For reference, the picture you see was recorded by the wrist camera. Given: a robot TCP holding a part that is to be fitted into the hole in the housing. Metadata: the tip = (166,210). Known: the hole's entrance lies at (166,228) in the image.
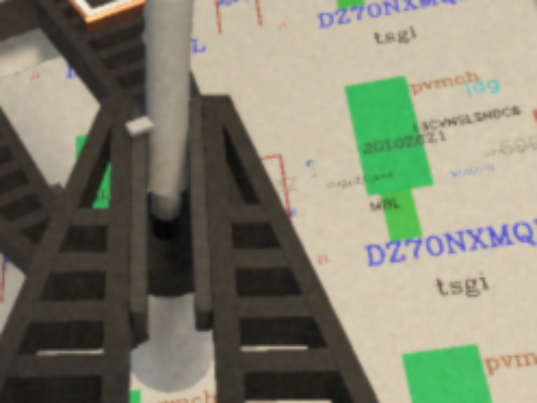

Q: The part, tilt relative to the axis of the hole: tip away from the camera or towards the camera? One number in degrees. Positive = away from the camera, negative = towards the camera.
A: -7
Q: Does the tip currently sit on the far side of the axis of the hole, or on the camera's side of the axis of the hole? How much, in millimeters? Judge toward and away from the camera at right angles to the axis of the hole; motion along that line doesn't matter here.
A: 0.2 mm to the far side
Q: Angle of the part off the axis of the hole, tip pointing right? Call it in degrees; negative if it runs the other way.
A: -2
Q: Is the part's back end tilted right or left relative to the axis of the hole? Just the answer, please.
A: Right
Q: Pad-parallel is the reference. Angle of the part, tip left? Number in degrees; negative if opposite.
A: +2
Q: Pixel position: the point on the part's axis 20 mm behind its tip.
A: (167,102)
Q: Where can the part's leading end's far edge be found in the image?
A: (166,200)
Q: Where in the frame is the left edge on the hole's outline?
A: (151,228)
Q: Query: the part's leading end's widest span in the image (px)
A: 28
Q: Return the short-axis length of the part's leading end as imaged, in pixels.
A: 20
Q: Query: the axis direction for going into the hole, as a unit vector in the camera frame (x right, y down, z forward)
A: [0.02, 0.67, 0.75]
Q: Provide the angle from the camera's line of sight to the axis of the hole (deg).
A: 36
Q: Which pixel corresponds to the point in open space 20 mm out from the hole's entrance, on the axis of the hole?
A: (164,137)
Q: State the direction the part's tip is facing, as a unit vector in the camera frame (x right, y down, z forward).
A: [-0.01, 0.75, 0.66]
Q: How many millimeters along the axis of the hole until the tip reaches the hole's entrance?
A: 4.0 mm
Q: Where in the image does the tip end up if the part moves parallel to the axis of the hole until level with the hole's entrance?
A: (166,227)
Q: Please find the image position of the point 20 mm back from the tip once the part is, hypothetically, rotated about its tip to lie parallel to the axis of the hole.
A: (163,115)
